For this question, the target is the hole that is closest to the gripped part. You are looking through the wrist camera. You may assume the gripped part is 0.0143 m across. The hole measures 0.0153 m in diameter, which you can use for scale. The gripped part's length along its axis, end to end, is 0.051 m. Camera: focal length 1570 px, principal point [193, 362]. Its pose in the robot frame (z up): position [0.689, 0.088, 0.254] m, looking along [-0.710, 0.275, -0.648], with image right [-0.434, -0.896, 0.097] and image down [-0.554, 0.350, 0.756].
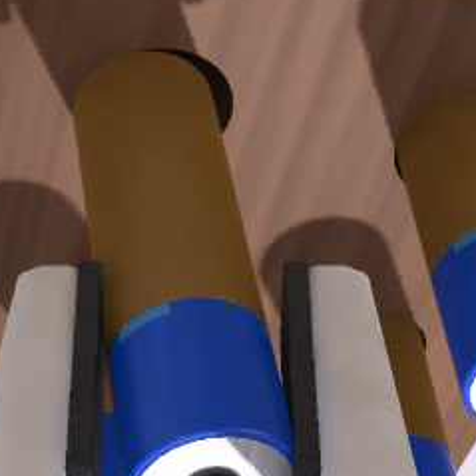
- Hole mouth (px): [159, 108]
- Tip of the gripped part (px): [142, 107]
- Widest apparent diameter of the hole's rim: 149 px
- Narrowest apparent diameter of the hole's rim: 115 px
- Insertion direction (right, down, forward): [-0.10, -0.76, 0.65]

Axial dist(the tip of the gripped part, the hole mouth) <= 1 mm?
Yes
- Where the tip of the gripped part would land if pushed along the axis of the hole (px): [142, 103]

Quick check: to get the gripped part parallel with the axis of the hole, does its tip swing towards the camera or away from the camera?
Towards

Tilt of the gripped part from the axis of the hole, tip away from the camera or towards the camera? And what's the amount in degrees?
Away, 2°

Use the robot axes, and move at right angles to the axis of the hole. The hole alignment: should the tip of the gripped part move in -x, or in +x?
-x

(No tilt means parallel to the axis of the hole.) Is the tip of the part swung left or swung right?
It's swung left.

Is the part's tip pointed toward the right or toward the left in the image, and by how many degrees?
Toward the left, 3°

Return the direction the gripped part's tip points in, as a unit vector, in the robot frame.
[-0.02, 0.06, -1.00]

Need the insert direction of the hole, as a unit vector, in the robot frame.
[0.00, 0.00, -1.00]

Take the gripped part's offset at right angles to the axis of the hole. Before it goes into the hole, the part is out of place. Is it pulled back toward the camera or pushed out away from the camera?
Pulled back

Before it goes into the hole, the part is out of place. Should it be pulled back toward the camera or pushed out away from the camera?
Pushed out
